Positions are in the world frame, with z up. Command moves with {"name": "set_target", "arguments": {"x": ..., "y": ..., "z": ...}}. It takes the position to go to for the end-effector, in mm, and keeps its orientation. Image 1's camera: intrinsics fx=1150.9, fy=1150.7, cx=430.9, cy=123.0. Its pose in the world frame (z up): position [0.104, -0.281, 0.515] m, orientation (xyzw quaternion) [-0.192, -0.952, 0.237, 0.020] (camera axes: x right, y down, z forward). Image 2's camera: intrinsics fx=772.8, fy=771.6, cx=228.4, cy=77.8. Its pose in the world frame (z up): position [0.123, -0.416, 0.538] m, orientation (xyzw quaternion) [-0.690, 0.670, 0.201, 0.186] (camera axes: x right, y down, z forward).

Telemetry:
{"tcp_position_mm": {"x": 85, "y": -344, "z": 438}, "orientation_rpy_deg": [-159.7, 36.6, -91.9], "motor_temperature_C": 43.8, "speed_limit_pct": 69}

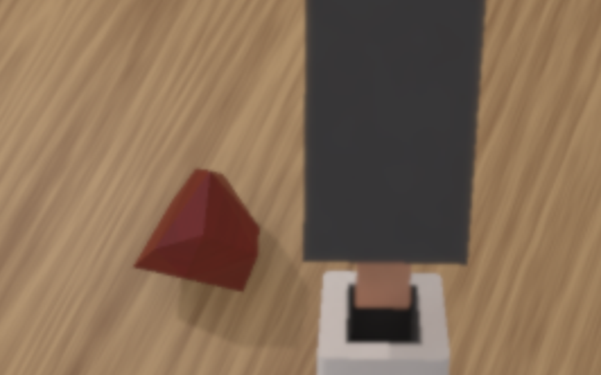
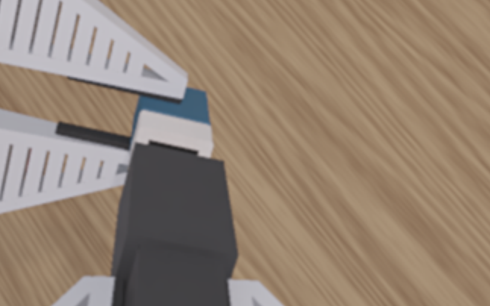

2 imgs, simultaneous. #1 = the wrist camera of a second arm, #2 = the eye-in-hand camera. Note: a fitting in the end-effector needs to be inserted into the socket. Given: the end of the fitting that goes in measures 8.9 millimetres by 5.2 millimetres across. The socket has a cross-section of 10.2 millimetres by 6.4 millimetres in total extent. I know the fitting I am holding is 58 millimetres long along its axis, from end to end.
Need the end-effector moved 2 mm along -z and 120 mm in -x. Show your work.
Now at {"x": 85, "y": -344, "z": 438}
Move by {"x": -120, "y": 0, "z": -2}
x: 85 - 120 = -35
y: -344 + 0 = -344
z: 438 - 2 = 436
Answer: {"name": "set_target", "arguments": {"x": -35, "y": -344, "z": 436}}
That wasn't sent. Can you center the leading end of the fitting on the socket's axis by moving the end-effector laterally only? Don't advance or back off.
{"name": "set_target", "arguments": {"x": 85, "y": -344, "z": 438}}
